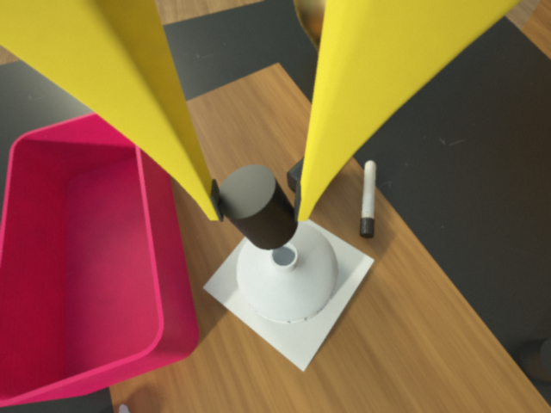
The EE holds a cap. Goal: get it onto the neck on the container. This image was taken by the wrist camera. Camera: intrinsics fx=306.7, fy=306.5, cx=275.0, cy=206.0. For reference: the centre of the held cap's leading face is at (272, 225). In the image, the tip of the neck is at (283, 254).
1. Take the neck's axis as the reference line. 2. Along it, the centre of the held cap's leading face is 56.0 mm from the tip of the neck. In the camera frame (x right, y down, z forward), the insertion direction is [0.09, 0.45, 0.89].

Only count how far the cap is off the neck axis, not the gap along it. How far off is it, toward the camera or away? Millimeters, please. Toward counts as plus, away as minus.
+6.8 mm
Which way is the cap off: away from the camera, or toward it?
toward
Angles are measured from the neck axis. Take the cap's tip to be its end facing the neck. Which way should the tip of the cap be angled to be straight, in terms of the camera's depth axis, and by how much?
Away from the camera, 9°
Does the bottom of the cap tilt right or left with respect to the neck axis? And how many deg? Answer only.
right, 14 degrees
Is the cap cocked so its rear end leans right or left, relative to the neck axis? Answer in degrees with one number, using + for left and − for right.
14
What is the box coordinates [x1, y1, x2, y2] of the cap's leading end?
[248, 202, 298, 250]
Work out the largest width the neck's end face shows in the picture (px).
29 px
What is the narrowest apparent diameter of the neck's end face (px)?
27 px
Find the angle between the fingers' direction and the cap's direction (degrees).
22 degrees
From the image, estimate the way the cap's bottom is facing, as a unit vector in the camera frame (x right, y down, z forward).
[0.36, 0.51, 0.78]
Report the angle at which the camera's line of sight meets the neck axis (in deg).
19 degrees
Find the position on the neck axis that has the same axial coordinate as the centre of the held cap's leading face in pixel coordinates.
(273, 208)
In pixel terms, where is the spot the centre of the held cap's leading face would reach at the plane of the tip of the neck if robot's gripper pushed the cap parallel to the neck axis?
(283, 267)
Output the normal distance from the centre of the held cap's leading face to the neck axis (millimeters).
7.0 mm
